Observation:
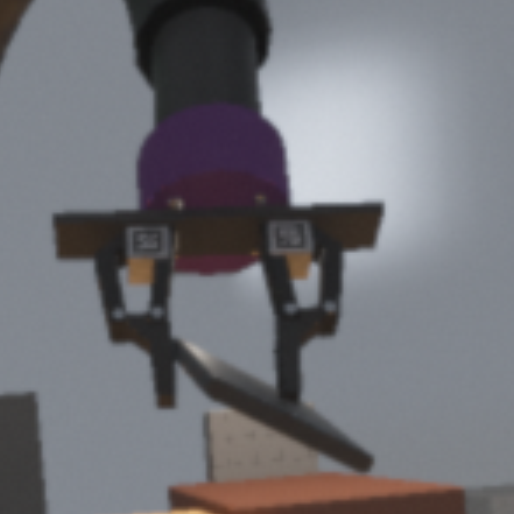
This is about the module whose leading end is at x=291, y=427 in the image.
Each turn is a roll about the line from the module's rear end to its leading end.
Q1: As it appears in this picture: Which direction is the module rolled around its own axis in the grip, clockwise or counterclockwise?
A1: Clockwise
